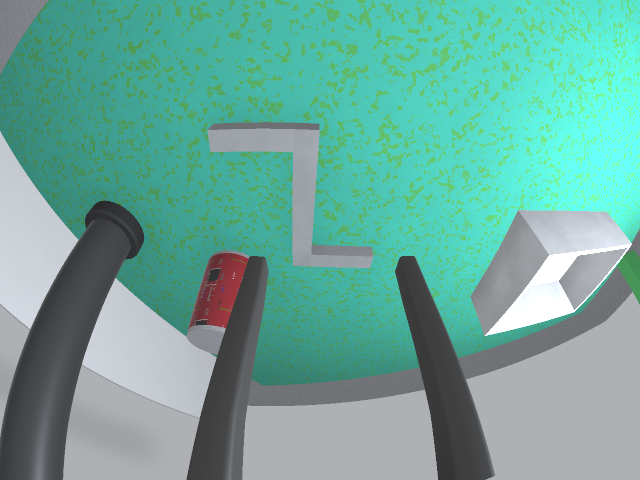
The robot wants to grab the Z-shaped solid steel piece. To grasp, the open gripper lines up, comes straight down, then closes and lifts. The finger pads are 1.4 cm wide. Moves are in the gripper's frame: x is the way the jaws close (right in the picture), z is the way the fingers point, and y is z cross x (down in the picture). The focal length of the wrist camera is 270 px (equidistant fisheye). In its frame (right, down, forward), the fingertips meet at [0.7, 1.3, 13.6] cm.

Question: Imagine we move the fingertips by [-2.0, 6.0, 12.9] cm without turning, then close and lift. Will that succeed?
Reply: Yes.

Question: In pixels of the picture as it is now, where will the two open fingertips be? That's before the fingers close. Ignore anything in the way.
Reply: [270, 206] and [336, 206]

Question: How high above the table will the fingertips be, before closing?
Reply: 0.7 cm
